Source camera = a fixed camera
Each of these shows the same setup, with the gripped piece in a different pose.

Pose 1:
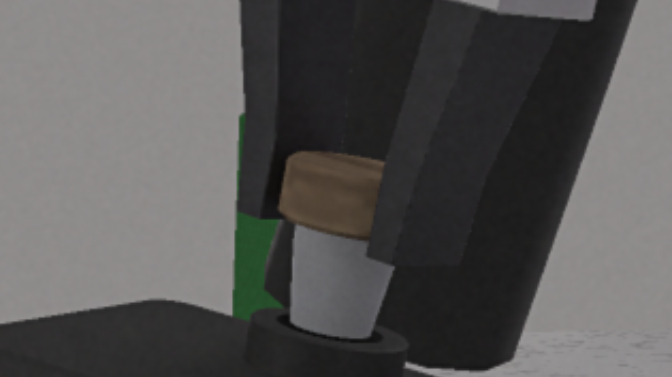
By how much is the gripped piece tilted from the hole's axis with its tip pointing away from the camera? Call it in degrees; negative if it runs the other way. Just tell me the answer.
0
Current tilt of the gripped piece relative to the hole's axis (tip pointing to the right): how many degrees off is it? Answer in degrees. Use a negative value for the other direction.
0
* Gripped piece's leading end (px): (330, 327)
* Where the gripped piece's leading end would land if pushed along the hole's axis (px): (330, 328)

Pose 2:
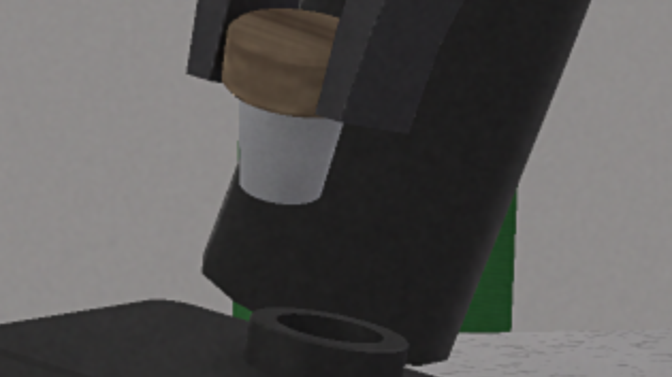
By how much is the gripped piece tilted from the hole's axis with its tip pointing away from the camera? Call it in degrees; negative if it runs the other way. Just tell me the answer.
14
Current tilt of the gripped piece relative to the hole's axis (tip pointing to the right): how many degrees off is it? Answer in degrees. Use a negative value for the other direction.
2
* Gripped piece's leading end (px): (280, 187)
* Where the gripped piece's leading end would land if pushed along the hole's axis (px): (257, 311)

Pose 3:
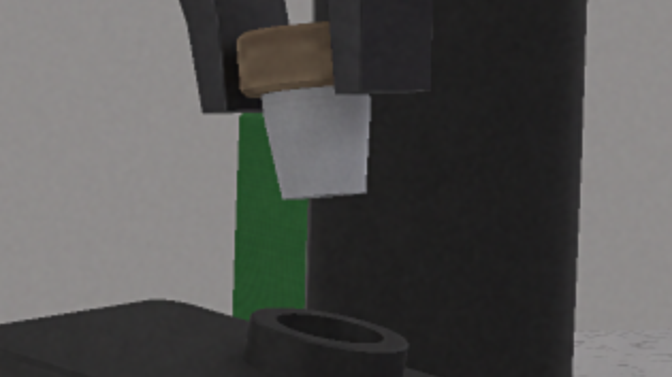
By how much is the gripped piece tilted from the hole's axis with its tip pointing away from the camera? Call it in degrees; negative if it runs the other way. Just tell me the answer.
-11
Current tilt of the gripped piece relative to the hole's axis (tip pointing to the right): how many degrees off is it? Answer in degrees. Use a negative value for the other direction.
16
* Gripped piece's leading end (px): (324, 195)
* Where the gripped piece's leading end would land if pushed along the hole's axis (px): (298, 328)

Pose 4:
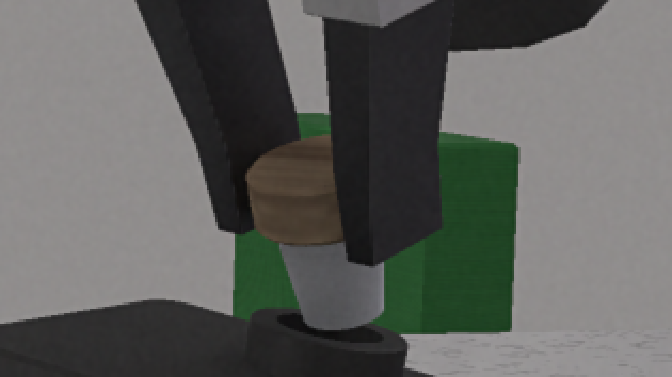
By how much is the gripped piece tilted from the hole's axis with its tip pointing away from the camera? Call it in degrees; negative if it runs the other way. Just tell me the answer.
15
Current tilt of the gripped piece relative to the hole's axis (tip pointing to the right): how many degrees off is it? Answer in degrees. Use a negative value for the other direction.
19
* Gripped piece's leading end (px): (343, 312)
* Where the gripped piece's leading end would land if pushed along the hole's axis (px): (340, 328)

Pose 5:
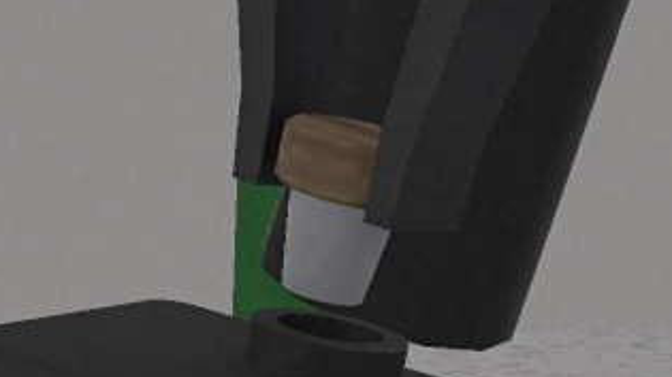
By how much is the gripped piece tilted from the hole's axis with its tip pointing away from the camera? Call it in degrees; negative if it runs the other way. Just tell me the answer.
2
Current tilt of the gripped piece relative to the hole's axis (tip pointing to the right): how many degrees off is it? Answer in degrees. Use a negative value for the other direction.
-2
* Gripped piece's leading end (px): (322, 292)
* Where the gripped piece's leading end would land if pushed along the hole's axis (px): (315, 328)

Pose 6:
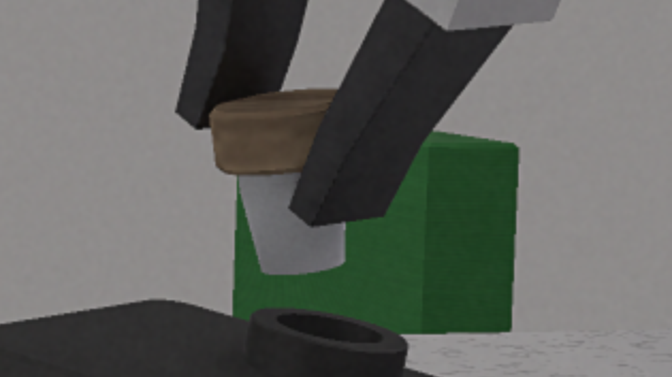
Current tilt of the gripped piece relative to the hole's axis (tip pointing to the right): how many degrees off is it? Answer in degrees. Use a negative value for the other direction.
17
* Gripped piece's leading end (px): (302, 265)
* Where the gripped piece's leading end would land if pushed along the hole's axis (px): (290, 330)

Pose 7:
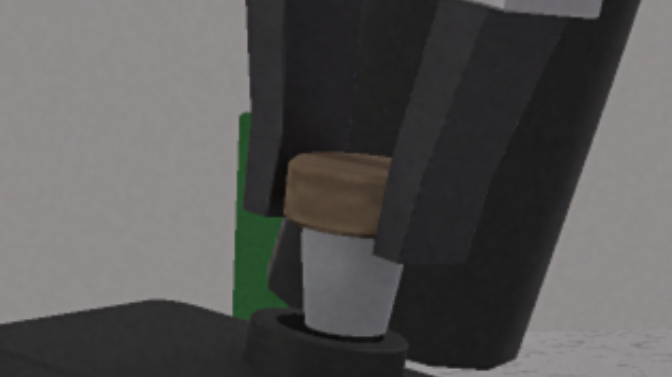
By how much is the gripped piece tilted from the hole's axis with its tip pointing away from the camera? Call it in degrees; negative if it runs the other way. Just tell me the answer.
1
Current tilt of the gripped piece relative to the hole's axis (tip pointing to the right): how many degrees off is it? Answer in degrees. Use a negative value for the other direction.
5
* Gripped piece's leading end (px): (345, 326)
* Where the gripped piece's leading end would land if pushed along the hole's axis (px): (344, 331)

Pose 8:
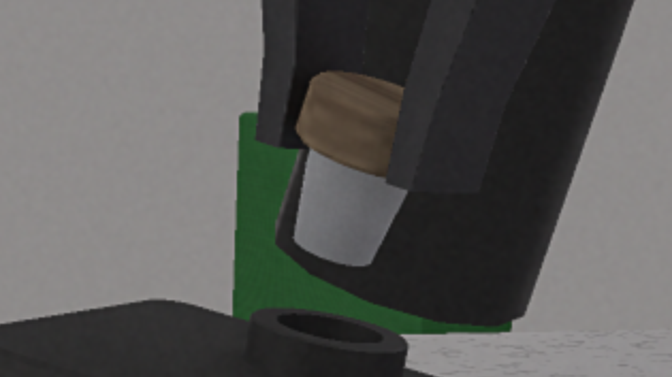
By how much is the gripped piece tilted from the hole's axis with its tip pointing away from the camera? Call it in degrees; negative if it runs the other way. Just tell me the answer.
7
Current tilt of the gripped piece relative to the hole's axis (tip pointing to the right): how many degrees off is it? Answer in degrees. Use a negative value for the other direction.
-7
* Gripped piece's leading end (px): (332, 249)
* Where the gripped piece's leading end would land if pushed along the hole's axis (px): (318, 321)
